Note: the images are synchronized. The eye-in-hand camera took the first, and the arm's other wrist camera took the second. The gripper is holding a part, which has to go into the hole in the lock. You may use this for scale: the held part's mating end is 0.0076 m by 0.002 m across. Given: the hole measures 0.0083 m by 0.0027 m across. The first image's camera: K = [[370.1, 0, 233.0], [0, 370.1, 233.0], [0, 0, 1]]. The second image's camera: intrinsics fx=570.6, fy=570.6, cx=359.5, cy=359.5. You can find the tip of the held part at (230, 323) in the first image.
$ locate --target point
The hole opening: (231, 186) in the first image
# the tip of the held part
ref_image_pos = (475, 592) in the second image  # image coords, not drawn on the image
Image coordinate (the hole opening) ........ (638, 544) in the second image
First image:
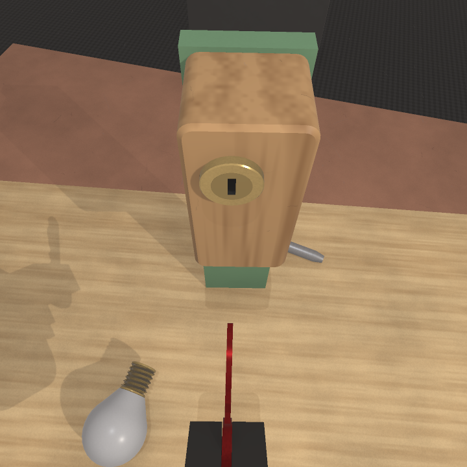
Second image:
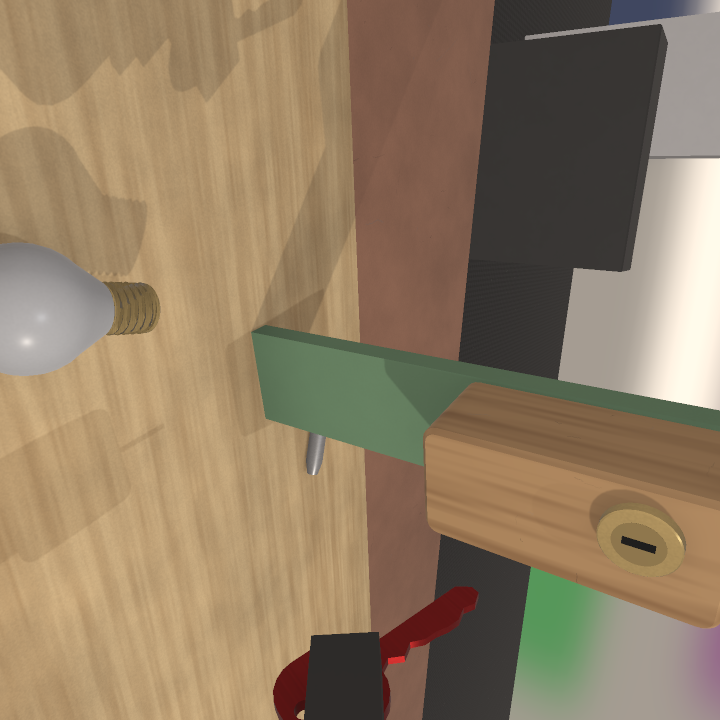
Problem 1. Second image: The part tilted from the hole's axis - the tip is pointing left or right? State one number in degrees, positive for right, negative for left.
20
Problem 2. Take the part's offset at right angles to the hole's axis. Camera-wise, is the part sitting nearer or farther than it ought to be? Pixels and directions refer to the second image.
farther
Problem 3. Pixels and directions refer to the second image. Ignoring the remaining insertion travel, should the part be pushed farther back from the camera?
No.
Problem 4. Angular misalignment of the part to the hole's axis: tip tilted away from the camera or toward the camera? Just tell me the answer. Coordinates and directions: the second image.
toward
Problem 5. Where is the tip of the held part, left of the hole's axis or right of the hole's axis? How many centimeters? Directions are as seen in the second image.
3.00 cm left
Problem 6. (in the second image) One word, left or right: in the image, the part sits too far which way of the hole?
left
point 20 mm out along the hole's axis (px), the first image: (230, 240)
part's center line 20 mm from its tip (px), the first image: (228, 384)
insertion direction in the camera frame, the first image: [0.01, -0.85, 0.53]
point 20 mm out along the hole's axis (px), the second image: (623, 598)
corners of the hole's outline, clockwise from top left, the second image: (621, 535), (656, 546), (655, 554), (620, 543)
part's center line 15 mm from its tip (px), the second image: (429, 625)
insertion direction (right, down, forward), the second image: [0.54, -0.39, 0.74]
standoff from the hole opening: 3.49 cm
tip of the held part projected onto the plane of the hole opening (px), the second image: (522, 509)
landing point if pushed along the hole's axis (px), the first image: (231, 236)
